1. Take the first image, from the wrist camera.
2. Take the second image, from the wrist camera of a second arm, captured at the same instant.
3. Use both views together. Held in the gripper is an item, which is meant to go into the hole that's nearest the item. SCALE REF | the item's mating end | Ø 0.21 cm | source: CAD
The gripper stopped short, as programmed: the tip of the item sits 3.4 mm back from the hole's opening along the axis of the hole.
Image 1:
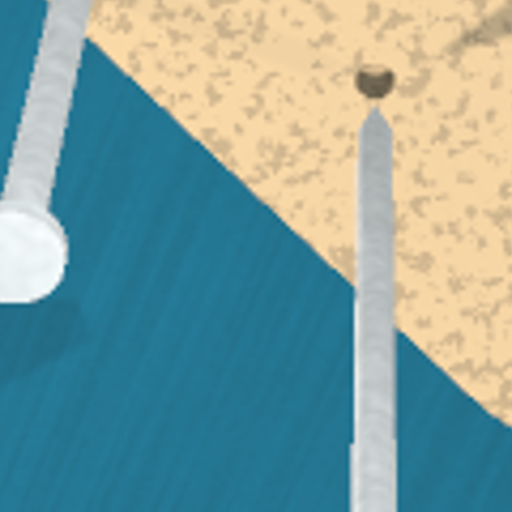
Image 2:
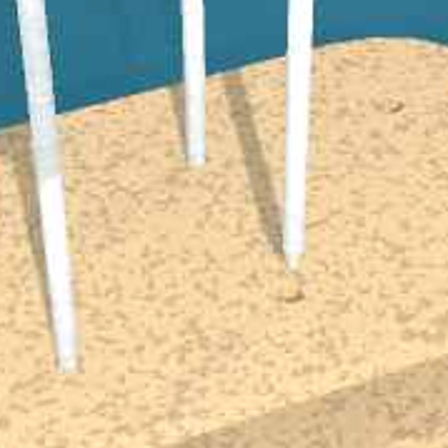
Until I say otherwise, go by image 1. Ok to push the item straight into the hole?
Yes. It's lined up and straight, so guide it straight in.
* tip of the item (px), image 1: (375, 109)
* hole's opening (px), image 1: (375, 81)
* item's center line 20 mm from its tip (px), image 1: (374, 288)
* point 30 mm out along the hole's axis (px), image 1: (374, 352)
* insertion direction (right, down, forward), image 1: [0.03, -0.38, 0.93]
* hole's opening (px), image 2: (290, 294)
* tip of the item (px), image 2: (292, 268)
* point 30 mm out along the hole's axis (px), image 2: (296, 41)
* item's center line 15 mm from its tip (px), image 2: (296, 147)
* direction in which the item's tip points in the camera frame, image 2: [-0.04, 0.65, 0.76]
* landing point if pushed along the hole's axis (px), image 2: (291, 294)
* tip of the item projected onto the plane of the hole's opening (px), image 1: (375, 82)
